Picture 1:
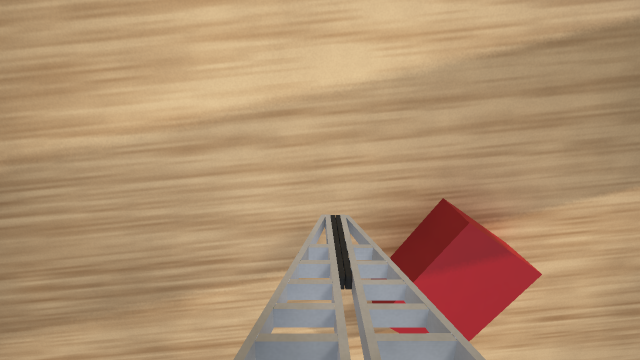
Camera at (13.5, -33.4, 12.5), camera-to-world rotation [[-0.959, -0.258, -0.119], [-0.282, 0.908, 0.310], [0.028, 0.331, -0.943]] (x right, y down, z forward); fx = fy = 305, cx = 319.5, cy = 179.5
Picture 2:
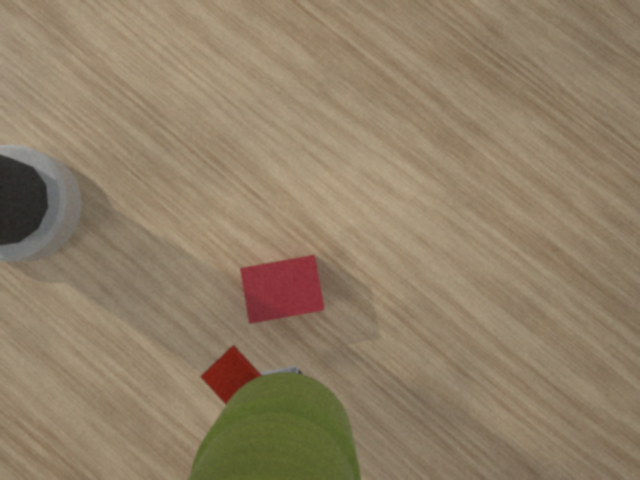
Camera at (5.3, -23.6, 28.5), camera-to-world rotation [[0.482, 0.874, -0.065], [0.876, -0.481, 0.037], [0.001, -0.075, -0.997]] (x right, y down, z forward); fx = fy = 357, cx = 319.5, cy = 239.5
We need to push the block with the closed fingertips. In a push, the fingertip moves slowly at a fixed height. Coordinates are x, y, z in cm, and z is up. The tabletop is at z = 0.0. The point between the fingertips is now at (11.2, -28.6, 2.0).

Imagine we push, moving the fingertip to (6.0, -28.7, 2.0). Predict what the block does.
It slides, and turns clockwise by about 20° (seen from above).

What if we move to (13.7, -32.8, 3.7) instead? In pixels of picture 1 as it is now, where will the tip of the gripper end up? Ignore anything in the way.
(297, 91)

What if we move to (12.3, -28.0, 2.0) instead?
(304, 226)

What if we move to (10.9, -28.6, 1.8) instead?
(341, 218)

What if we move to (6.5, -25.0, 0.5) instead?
(402, 293)
